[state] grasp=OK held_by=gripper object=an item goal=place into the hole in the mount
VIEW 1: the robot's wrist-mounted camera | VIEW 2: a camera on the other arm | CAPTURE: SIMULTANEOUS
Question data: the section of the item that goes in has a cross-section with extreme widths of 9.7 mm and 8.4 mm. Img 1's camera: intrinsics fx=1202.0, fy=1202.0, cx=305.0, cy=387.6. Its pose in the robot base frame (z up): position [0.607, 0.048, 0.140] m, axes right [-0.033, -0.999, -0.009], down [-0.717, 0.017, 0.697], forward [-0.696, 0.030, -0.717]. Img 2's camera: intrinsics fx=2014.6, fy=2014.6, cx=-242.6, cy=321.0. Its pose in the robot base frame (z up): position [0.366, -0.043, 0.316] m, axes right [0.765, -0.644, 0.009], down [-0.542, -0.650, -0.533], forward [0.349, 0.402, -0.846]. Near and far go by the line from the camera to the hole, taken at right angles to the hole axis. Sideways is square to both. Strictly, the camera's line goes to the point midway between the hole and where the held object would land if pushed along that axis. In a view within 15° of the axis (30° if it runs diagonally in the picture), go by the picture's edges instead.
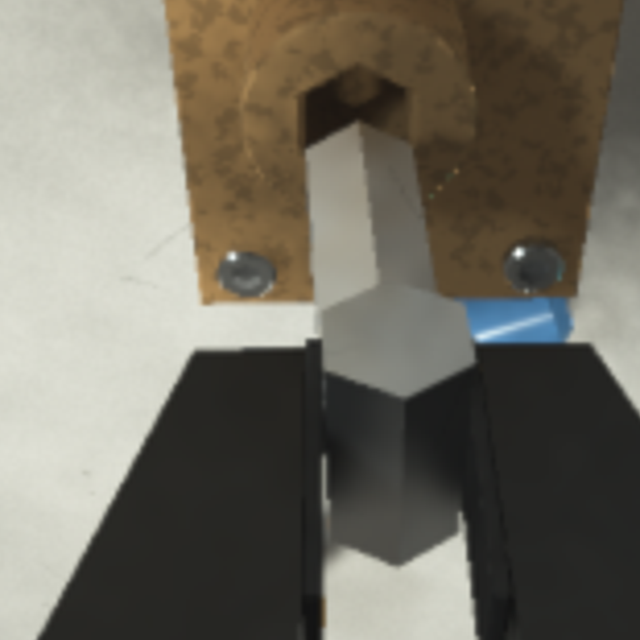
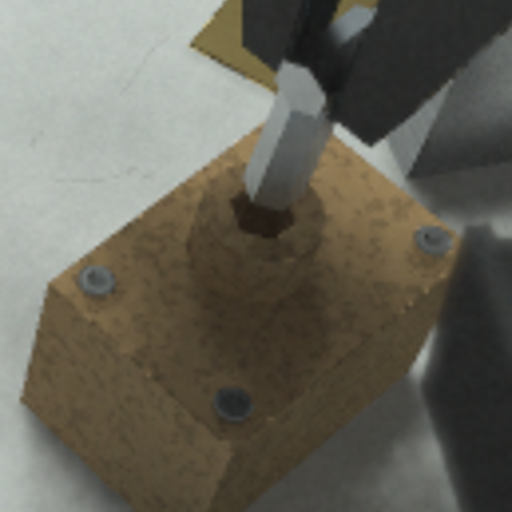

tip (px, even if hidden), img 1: x=358, y=168
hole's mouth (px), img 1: x=357, y=124
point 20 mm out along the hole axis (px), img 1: x=363, y=271
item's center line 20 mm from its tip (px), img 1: x=378, y=337
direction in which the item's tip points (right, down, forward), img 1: [-0.04, -0.72, 0.69]
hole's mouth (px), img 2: x=264, y=211
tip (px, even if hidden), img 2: x=272, y=187
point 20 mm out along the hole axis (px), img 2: x=293, y=136
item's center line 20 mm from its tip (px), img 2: x=303, y=116
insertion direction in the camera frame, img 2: [-0.01, 0.53, 0.85]
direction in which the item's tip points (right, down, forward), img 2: [-0.01, 0.48, 0.88]
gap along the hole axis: 6.4 mm
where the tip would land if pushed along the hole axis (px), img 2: x=263, y=211
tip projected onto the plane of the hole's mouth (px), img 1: x=356, y=125
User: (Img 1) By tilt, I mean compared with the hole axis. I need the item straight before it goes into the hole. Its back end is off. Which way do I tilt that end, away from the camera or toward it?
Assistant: Toward the camera.
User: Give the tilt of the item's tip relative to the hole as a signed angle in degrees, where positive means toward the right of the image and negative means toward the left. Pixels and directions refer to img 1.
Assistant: -3°
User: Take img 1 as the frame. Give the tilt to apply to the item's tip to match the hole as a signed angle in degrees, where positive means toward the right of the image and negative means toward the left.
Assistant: +3°
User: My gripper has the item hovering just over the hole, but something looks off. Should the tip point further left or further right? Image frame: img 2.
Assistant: Further right.
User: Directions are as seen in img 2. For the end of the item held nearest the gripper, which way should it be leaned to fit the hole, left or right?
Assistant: left
